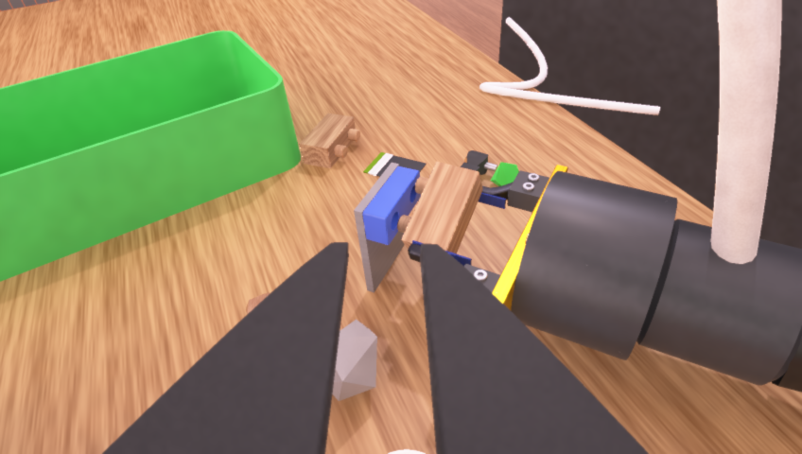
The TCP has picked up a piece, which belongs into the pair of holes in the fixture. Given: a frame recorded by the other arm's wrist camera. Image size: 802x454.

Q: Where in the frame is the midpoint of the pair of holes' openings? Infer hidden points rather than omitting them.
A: (404,207)
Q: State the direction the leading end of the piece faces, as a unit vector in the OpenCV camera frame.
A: [-0.88, -0.27, 0.38]
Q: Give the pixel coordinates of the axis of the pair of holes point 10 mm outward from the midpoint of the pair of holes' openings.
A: (423,211)
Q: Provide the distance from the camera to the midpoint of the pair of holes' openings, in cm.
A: 24.3 cm
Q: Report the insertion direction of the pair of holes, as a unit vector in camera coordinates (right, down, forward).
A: [-0.91, -0.24, 0.35]
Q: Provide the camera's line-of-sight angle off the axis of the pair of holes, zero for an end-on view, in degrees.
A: 69°
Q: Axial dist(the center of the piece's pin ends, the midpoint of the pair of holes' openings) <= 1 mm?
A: Yes
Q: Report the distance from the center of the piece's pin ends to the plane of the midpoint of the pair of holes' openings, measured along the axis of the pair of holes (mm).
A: 1 mm
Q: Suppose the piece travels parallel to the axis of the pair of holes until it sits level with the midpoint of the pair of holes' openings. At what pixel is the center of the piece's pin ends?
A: (407,203)
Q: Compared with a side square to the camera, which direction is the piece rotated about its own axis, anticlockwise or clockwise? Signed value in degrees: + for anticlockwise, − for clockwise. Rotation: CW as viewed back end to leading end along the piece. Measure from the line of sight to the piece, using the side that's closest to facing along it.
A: -21
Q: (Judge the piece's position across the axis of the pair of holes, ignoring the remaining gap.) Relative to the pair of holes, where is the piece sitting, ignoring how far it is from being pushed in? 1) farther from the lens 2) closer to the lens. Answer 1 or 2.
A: 1
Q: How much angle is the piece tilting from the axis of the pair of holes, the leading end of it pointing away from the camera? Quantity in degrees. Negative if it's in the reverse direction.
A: 2
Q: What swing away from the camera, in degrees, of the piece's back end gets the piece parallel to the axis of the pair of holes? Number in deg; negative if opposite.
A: 2
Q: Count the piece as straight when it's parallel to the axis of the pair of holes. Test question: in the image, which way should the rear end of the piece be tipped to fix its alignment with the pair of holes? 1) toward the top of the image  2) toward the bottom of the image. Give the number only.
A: 1
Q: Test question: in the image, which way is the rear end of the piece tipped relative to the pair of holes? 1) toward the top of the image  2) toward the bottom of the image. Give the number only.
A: 2
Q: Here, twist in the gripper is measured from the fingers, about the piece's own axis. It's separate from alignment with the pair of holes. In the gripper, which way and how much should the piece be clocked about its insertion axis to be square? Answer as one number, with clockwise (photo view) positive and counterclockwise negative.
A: 25°
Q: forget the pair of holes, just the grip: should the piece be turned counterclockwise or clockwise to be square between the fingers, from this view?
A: clockwise
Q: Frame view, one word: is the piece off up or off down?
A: up
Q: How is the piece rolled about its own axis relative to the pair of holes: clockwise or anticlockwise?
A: Anticlockwise
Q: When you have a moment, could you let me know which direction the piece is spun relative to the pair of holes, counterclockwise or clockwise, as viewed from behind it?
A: Counterclockwise
